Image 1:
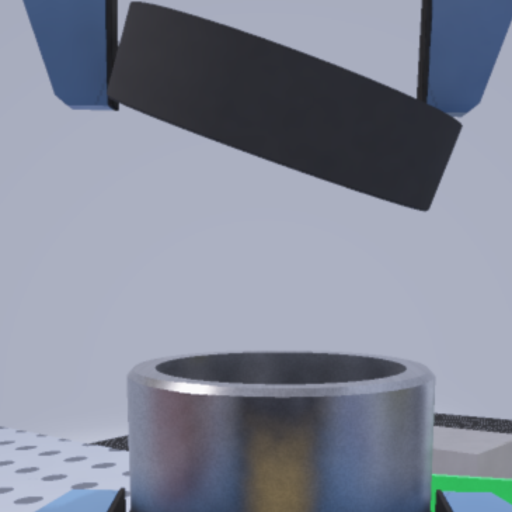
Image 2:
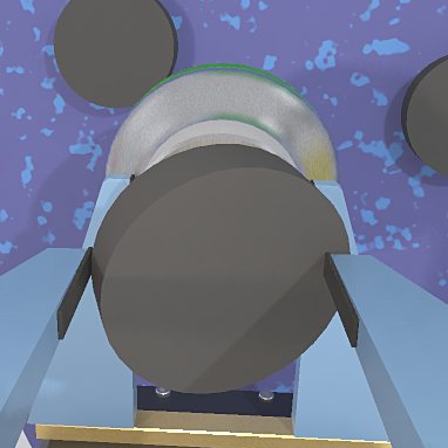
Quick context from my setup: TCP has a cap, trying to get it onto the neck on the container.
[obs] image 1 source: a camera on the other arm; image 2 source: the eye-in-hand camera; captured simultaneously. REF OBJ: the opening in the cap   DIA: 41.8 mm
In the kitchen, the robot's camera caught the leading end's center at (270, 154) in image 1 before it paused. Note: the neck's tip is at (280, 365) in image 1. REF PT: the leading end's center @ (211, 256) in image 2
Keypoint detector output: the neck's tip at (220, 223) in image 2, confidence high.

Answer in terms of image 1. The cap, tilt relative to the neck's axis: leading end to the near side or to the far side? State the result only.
far side
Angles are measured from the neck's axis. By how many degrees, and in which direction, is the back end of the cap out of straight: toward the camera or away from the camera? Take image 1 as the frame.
9°, toward the camera
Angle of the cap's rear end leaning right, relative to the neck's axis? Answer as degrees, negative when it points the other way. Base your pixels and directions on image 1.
+19
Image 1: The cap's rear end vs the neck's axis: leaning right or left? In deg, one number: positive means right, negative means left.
+19
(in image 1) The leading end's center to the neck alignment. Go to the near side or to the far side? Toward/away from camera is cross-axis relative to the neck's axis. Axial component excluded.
near side
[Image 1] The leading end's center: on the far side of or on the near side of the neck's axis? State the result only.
far side
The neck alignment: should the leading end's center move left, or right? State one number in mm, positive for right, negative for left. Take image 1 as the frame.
+1
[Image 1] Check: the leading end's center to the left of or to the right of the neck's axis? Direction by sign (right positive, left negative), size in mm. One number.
-1
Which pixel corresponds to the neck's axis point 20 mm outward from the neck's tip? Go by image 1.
(281, 214)
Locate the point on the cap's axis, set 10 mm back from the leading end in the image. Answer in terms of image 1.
(295, 77)
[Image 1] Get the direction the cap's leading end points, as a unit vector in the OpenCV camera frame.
[-0.32, 0.89, 0.31]
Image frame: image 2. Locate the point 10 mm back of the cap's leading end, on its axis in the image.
(228, 285)
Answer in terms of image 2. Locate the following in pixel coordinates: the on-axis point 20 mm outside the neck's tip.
(219, 255)
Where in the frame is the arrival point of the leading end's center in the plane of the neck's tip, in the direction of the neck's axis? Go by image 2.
(214, 211)
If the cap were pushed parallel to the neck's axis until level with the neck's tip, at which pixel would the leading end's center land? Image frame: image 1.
(270, 363)
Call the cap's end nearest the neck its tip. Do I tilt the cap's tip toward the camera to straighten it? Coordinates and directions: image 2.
No.
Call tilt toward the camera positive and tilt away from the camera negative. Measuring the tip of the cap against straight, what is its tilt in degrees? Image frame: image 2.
+9°
